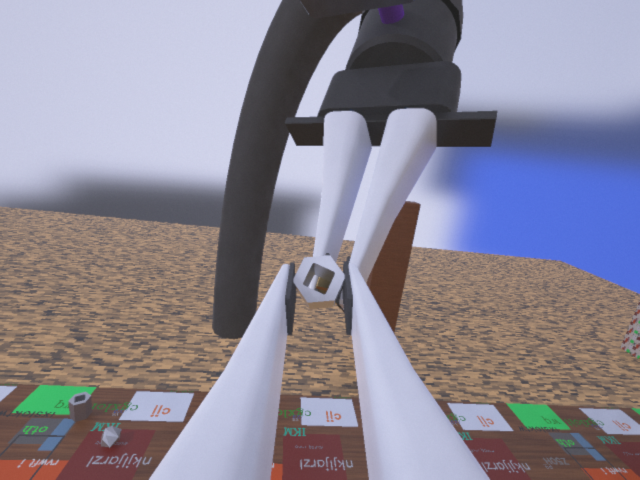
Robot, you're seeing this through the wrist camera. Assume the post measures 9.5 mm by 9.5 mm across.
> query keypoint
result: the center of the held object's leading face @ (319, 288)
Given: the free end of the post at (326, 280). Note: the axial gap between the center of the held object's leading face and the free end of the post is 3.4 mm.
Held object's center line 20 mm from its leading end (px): (319, 279)
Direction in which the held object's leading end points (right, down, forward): [0.01, 0.32, 0.95]
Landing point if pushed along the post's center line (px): (321, 290)
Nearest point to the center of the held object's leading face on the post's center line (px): (324, 278)
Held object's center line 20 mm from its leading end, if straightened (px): (303, 275)
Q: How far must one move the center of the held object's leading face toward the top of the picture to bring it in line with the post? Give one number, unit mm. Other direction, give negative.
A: 4.8
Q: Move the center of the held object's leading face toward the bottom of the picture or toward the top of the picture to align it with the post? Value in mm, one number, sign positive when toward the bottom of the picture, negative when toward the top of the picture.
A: -4.8
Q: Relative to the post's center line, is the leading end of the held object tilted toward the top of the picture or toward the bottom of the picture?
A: Up
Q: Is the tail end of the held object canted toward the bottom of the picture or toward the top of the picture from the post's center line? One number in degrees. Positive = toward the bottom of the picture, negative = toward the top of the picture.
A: 6
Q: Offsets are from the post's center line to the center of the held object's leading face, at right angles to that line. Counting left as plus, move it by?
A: -2.3 mm
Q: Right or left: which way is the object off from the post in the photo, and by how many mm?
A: Left, 2.3 mm
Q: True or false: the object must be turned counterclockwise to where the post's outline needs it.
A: True
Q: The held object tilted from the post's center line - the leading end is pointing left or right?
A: Left
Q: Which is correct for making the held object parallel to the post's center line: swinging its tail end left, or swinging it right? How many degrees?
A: Left, 19 degrees
